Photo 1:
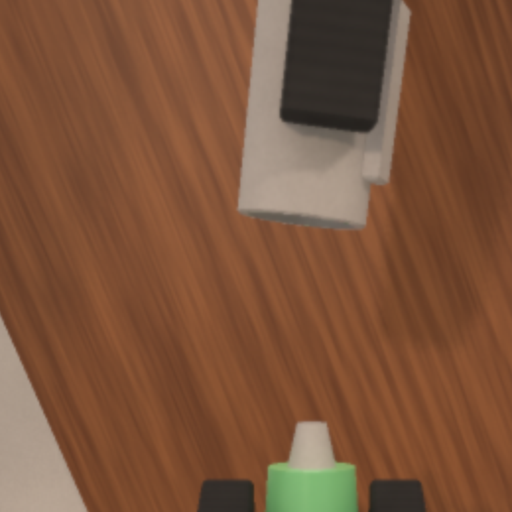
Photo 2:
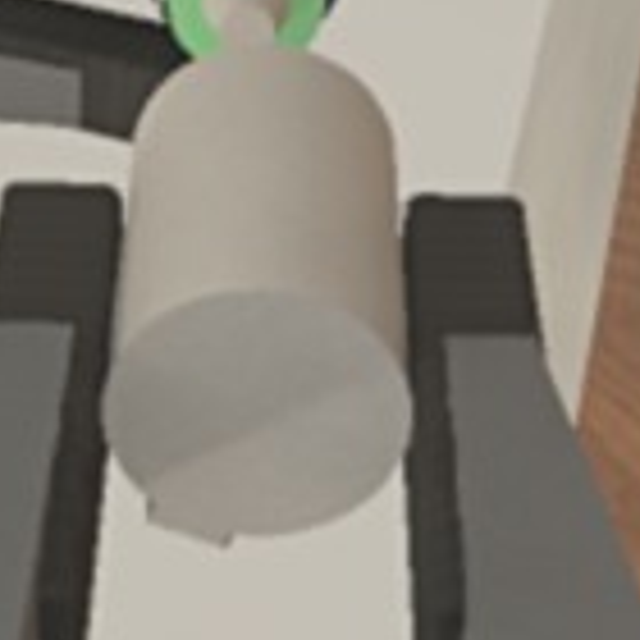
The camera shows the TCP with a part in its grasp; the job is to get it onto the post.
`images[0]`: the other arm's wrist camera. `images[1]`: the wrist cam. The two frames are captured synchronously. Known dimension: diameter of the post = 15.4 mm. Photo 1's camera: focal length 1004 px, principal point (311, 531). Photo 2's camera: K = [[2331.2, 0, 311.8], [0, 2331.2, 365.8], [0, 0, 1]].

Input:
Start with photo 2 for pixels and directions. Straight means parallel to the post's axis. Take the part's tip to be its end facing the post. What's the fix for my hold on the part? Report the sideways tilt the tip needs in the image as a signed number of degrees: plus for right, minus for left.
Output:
-2.5°
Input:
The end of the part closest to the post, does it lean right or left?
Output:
It leans right.
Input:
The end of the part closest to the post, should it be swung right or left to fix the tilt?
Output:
It should be swung left.
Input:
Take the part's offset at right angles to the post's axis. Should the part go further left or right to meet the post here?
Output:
left
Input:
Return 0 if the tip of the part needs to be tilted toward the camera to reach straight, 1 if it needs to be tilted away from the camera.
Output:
1
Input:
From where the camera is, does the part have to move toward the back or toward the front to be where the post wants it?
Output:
back
